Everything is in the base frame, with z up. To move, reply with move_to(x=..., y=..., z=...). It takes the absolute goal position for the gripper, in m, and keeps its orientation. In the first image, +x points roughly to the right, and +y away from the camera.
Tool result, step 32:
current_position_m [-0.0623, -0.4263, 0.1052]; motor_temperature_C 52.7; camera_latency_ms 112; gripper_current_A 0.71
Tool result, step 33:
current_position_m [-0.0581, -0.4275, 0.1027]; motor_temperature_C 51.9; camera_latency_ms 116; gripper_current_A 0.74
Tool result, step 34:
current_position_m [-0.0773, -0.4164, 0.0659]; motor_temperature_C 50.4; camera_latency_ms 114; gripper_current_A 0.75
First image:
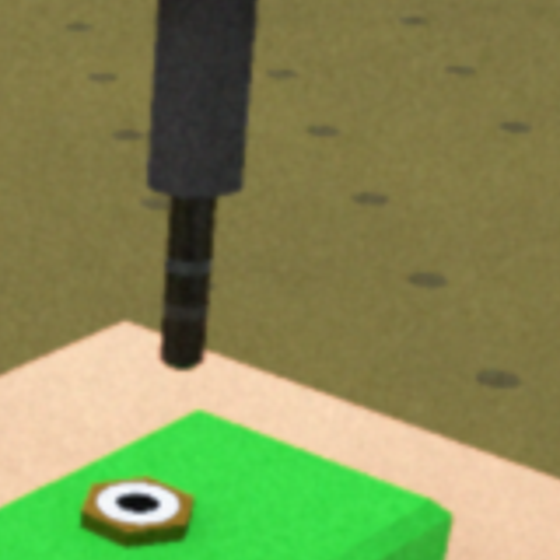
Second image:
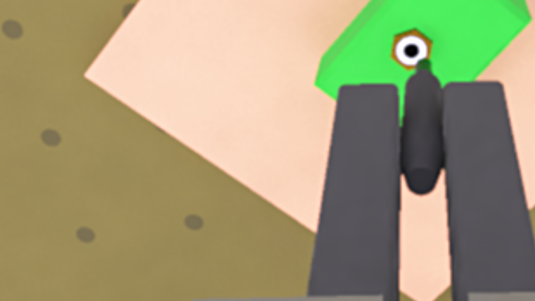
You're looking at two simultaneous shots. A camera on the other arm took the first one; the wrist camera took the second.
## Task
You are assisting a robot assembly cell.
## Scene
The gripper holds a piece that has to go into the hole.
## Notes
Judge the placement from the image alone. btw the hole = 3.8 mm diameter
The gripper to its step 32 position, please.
move_to(x=-0.0623, y=-0.4263, z=0.1052)

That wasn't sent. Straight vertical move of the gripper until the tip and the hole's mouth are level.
move_to(x=-0.0773, y=-0.4164, z=0.0545)
